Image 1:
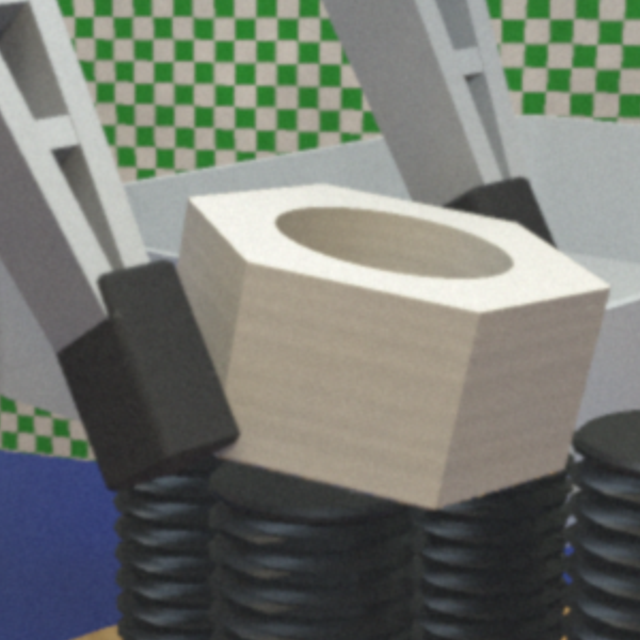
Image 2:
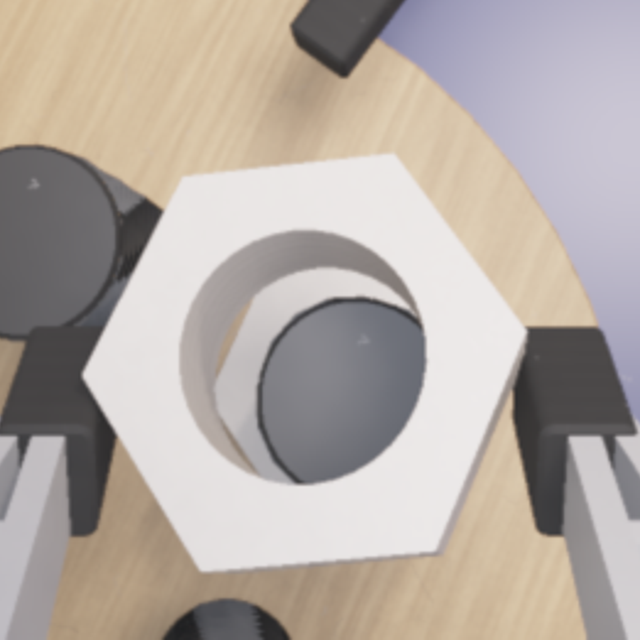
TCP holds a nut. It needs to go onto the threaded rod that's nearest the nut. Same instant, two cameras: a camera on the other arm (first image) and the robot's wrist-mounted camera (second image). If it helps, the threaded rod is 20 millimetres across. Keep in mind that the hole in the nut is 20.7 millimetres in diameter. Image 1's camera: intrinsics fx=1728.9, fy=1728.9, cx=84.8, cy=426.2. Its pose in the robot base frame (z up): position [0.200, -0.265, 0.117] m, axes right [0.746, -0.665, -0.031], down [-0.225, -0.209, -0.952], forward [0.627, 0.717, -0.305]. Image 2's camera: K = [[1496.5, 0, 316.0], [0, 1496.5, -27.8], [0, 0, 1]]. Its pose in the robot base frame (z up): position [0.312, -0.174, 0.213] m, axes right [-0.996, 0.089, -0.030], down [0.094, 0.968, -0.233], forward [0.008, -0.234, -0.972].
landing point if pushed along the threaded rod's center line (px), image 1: (354, 472)
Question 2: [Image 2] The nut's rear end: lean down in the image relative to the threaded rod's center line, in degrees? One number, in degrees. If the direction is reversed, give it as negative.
-8.9
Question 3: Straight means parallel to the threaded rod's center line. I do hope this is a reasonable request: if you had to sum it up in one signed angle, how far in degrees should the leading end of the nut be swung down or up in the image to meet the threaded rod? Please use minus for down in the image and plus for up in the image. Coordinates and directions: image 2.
+8.9°
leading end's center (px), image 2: (324, 380)
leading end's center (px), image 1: (355, 422)
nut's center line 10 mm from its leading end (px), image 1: (377, 317)
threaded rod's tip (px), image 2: (356, 399)
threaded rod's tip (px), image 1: (316, 474)
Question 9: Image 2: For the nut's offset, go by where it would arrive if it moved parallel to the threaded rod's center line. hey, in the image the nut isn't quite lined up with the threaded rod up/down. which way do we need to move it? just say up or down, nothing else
down
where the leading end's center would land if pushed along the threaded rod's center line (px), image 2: (326, 378)
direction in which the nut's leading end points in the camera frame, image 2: [0.12, 0.38, 0.92]
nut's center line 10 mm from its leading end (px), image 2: (311, 365)
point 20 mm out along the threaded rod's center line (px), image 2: (355, 409)
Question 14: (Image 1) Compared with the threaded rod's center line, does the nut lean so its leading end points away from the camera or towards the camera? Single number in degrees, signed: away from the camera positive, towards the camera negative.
2.8
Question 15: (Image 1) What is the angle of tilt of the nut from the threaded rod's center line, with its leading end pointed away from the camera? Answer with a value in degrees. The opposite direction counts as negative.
2.8
